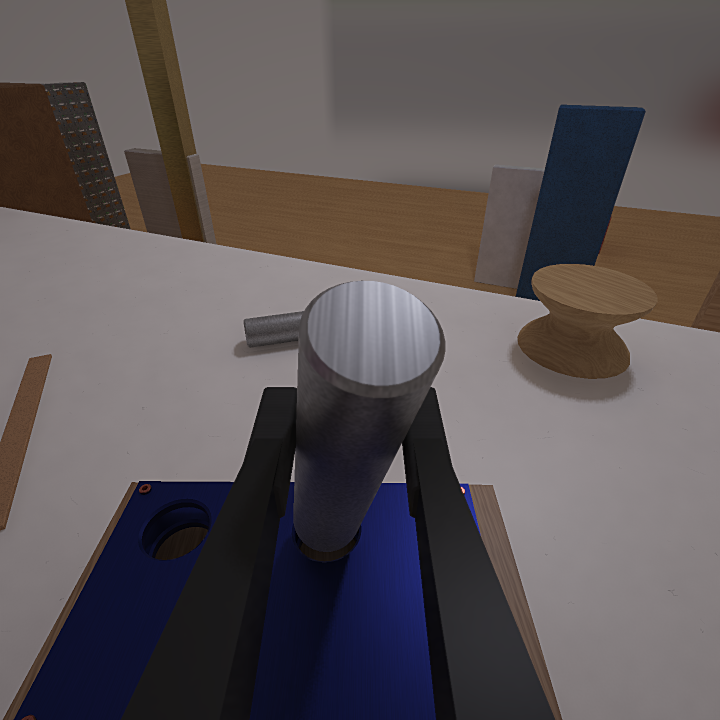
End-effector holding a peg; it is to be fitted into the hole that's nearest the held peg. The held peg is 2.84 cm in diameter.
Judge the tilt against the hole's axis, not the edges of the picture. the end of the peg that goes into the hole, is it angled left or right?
left
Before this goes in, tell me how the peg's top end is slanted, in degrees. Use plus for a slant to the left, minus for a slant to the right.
-5.1°
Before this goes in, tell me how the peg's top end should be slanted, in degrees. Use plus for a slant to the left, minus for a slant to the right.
+5.1°
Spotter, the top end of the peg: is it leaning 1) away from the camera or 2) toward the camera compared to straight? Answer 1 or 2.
2
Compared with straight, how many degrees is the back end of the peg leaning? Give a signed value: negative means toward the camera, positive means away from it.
-20.3°
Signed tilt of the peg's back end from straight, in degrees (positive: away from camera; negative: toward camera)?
-20.3°
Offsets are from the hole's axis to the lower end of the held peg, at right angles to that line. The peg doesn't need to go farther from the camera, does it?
Yes, it does.
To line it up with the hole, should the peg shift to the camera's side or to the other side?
the other side
